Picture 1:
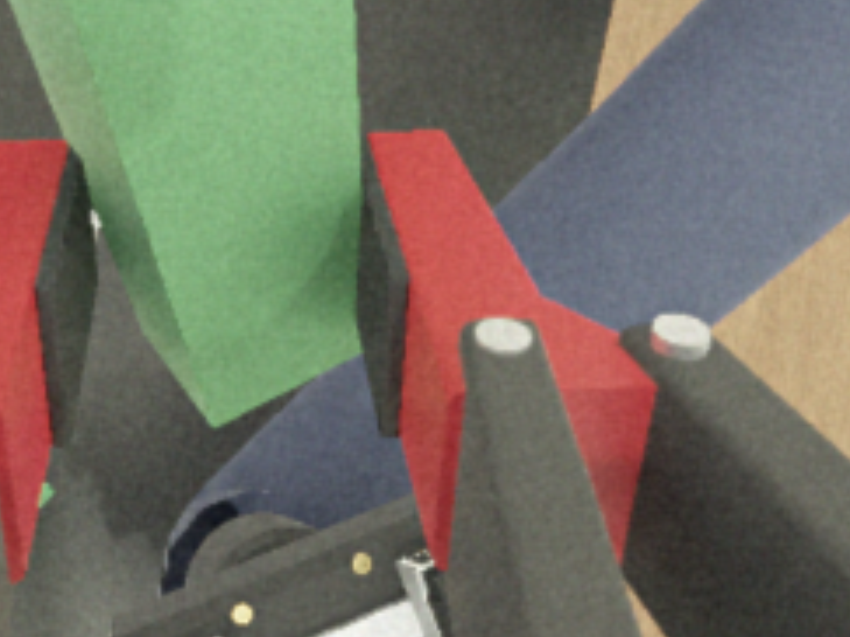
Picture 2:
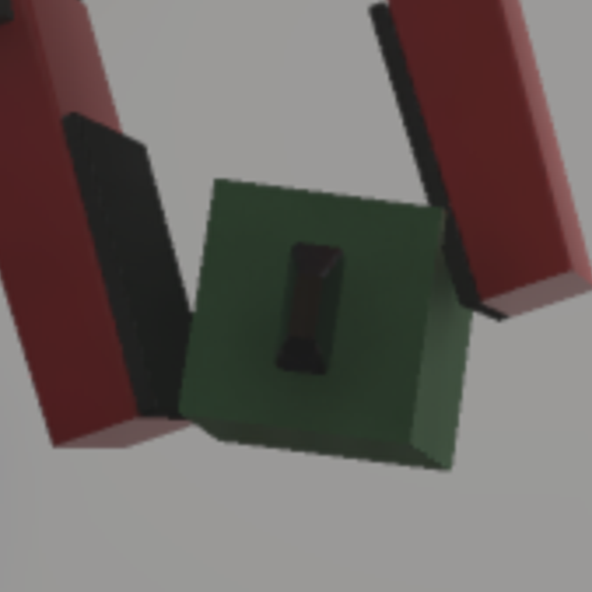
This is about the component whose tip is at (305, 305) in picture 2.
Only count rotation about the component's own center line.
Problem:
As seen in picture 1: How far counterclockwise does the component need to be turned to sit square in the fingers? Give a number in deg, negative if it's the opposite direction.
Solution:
-26

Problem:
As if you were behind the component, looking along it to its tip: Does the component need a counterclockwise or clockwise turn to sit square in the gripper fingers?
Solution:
clockwise

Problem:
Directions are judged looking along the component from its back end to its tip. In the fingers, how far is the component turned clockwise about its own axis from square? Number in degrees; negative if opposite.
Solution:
-26

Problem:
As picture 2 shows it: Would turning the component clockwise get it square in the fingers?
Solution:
no
